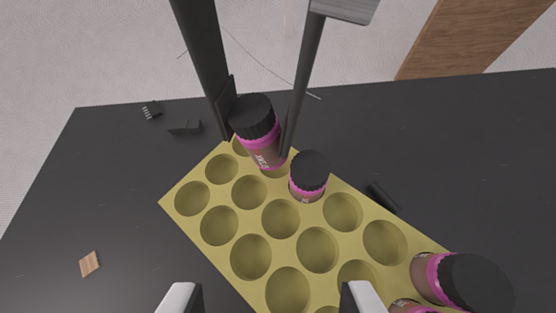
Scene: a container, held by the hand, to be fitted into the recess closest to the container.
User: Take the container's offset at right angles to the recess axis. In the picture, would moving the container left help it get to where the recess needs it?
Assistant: No
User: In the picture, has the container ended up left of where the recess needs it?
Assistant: Yes
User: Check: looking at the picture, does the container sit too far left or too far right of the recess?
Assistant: Too far left
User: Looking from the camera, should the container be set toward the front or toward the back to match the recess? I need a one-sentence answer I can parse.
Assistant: It should be set toward the back.
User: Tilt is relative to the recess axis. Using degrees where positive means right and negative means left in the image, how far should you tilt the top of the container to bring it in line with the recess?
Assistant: 9°
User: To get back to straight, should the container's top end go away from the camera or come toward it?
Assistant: Toward
